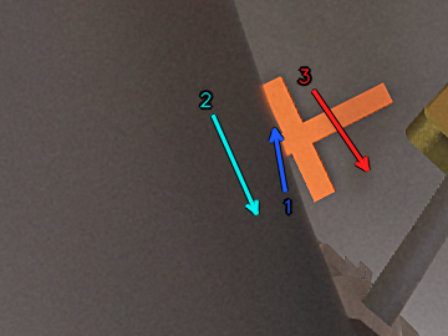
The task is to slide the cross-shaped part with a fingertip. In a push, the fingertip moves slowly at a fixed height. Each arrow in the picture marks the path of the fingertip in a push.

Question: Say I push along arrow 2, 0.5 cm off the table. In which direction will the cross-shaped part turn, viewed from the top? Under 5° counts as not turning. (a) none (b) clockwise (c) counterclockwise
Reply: c
